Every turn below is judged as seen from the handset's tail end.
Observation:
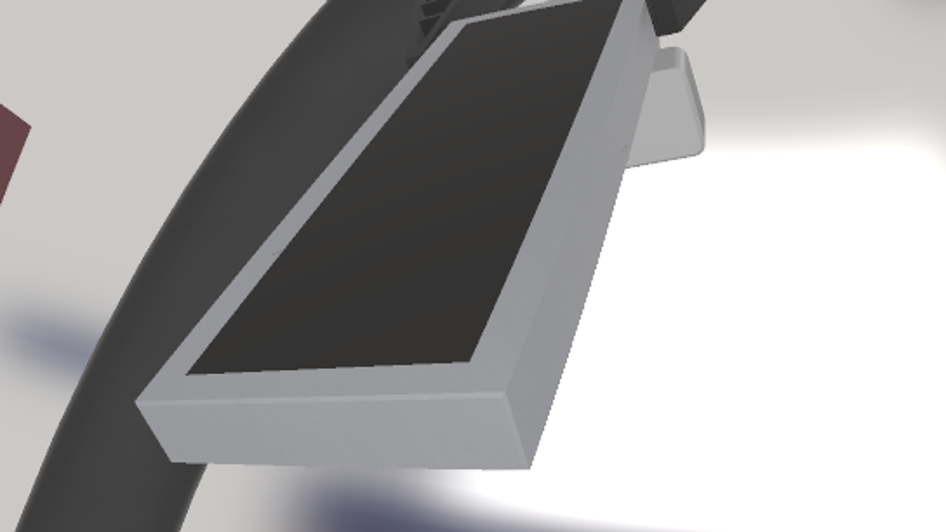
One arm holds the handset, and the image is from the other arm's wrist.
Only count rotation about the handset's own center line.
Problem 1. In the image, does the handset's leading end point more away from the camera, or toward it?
Toward

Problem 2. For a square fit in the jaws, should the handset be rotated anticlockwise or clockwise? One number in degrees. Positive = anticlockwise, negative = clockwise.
-2.3
